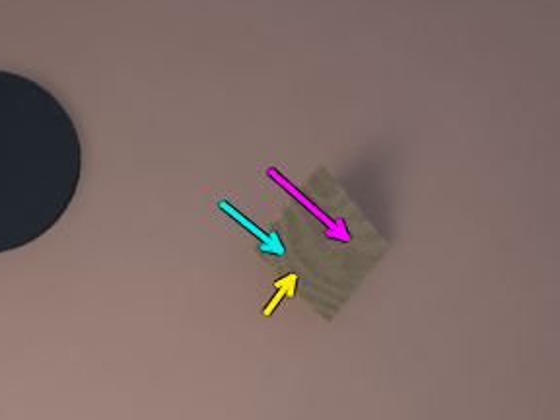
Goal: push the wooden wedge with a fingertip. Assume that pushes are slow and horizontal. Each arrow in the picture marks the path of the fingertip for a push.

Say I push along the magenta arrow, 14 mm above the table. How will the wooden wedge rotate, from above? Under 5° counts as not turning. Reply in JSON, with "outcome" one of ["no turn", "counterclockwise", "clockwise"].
{"outcome": "clockwise"}
